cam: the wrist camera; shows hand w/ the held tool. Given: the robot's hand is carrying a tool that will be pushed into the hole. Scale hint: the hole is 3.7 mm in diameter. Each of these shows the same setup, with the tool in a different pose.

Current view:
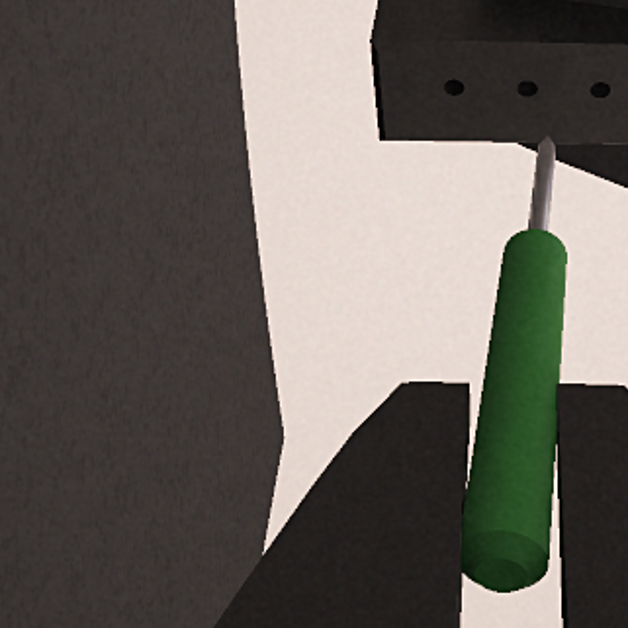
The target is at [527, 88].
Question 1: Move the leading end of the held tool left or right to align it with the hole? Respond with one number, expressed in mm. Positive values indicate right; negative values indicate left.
-4

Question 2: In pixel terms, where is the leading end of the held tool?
[548, 137]

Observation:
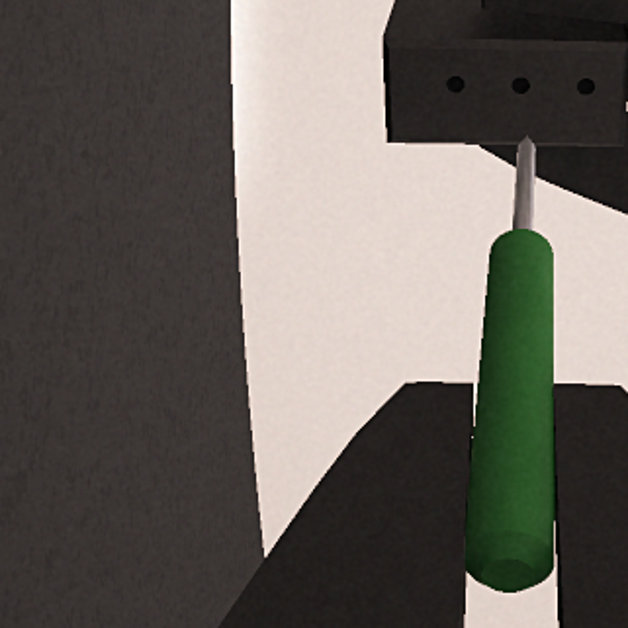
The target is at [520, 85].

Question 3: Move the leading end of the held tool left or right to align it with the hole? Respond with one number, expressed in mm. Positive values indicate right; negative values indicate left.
-1

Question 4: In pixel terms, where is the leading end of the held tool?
[526, 137]

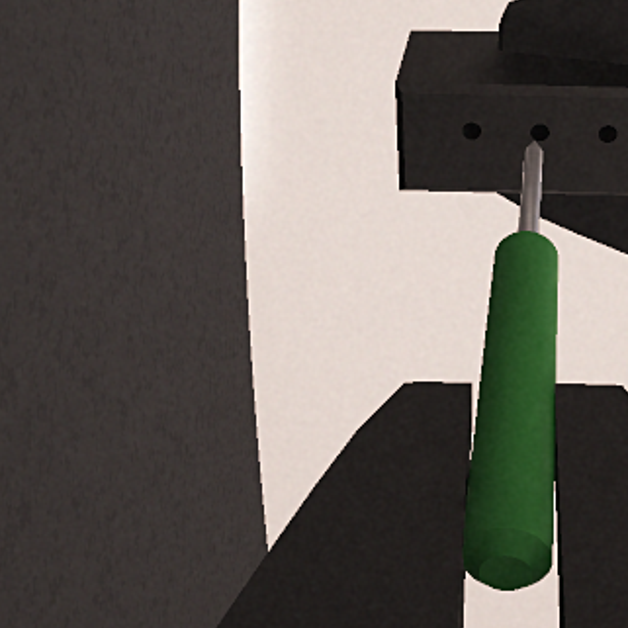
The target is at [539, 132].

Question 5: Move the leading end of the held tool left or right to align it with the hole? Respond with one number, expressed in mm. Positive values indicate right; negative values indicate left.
+1

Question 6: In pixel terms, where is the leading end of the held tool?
[534, 141]

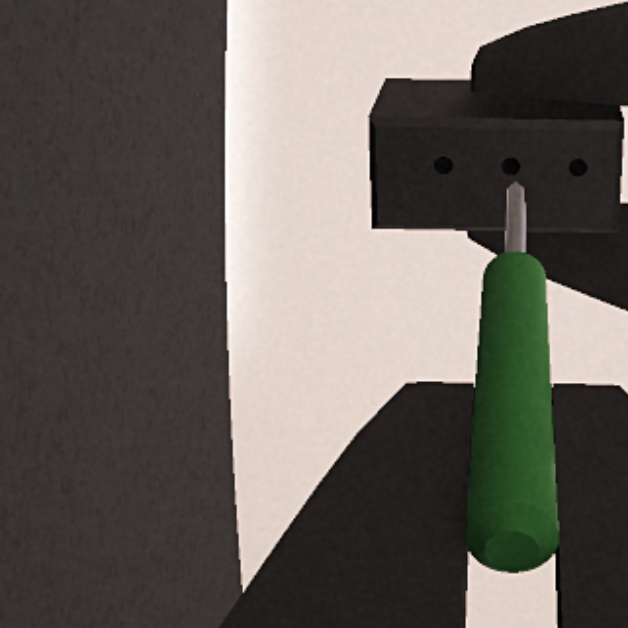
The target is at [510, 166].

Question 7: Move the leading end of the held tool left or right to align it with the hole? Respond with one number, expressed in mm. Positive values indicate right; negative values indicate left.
-1

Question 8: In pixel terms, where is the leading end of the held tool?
[515, 182]
